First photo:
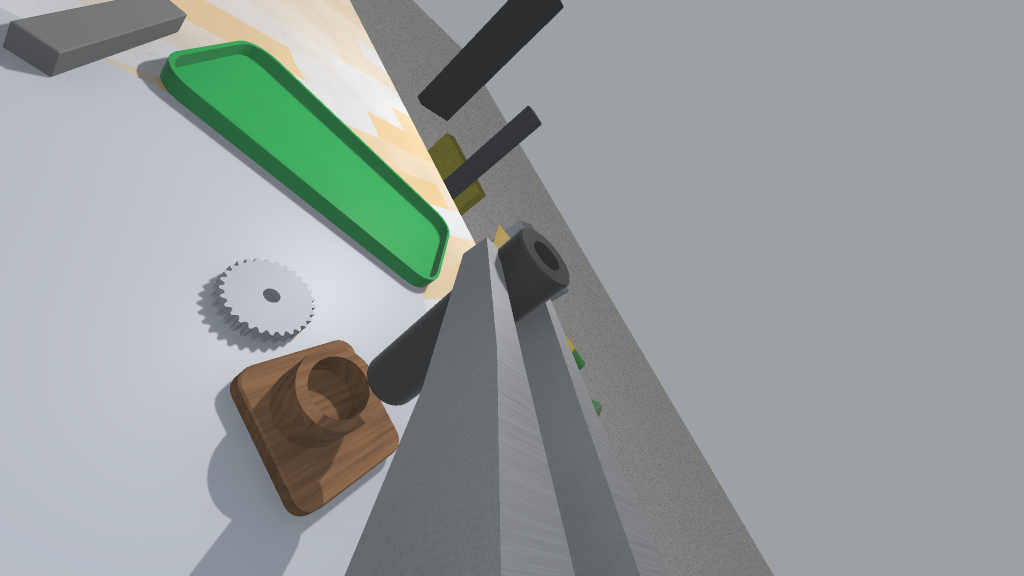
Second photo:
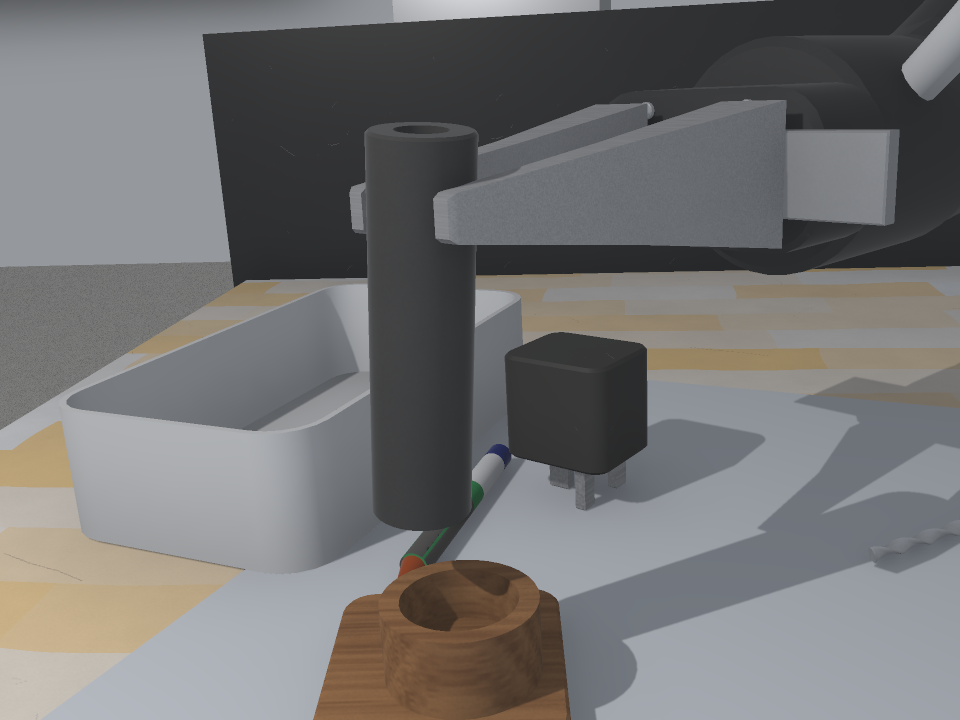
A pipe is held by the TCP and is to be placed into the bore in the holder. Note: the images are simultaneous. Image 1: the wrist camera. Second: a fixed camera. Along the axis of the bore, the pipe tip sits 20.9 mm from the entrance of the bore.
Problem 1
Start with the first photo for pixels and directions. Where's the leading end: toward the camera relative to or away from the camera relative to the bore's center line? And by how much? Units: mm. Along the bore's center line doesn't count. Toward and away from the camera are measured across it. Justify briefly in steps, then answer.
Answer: The first photo: leading end at (392, 379), bore at (340, 386)
The second photo: leading end at (422, 505), bore at (459, 598)
Let g be the gap along the axis, d the offset away from the first photo's camera, and s the offset downward in the first photo
s ≈ 9.9 mm
In the first photo it looks 18.4 mm out along the axis: 0.63 g + 0.78 d - 0.03 s = 18.4
In the second photo it looks 22.9 mm out along the axis: 0.87 g - 0.02 d + 0.5 s = 22.9
Solving: g = 20.8 mm, d = 7.2 mm
Answer: away, 7.2 mm
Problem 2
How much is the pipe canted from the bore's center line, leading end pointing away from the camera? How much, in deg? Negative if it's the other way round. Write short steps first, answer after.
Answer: If it were straight, the pipe would be seen about 45° from end-on
It's seen about 41° from end-on
Its back end leans 45 - 41 = 4° toward the camera, so its leading end points away from the camera
Answer: +4
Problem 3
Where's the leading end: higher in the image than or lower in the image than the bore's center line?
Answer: lower
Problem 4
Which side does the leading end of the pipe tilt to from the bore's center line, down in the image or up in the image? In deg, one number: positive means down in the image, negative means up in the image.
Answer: +5
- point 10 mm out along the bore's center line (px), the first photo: (354, 377)
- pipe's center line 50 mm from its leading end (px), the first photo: (465, 320)
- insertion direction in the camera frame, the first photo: [-0.77, 0.51, 0.40]
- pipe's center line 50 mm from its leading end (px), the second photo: (421, 313)
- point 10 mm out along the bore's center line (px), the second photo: (456, 561)
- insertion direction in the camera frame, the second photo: [0.05, 0.96, 0.29]
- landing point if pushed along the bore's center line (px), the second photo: (427, 581)
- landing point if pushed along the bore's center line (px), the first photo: (363, 397)
